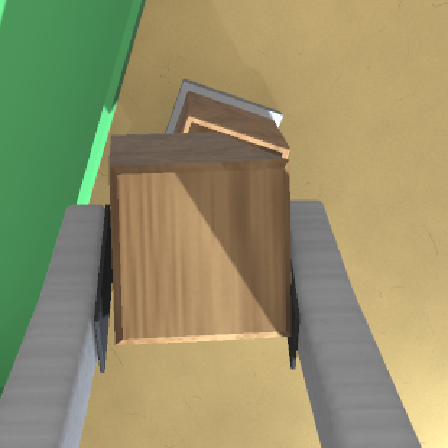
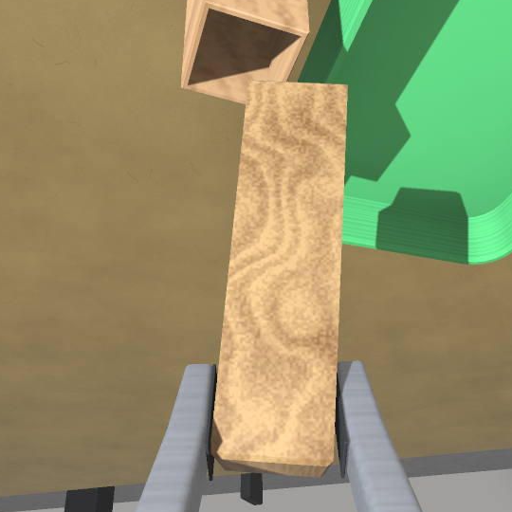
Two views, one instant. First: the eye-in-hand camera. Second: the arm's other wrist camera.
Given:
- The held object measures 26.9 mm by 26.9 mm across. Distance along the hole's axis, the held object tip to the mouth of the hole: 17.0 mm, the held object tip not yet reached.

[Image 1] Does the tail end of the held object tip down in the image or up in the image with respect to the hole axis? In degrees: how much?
Up, 8 deg
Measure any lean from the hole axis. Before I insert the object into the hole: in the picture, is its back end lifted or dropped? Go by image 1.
Lifted
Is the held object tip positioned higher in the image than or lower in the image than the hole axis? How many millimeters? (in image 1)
Higher, 4 mm
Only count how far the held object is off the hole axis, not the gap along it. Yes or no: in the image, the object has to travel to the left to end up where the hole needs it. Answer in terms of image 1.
No
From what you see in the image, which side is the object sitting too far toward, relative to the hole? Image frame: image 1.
The left
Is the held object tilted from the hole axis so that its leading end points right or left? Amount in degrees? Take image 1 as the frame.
Left, 5 deg
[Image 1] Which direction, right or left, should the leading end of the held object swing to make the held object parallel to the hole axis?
Right
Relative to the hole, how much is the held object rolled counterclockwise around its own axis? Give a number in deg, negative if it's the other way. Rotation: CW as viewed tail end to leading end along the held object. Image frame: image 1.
20
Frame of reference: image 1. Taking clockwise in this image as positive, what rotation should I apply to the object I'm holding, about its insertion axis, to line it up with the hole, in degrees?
+20°
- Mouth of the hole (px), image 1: (221, 182)
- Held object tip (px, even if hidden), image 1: (163, 184)
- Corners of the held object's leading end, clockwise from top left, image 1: (115, 139), (208, 136), (210, 228), (118, 231)
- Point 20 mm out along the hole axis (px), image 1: (224, 199)
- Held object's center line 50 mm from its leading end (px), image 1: (177, 208)
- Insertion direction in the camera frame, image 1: [0.01, -0.21, 0.98]
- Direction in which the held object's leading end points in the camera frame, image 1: [-0.08, -0.08, 0.99]
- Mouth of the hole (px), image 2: (242, 62)
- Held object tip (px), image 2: (296, 112)
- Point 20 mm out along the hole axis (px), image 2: (241, 110)
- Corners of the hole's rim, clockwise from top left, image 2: (208, 8), (301, 36), (270, 107), (187, 85)
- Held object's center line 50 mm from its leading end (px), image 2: (286, 268)
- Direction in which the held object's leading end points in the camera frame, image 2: [0.07, -0.95, 0.32]
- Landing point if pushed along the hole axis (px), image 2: (295, 71)
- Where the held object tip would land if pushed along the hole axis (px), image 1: (165, 169)
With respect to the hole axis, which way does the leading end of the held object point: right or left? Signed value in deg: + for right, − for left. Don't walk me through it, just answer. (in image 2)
5
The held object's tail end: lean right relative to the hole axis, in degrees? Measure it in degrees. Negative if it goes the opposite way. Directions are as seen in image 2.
-5
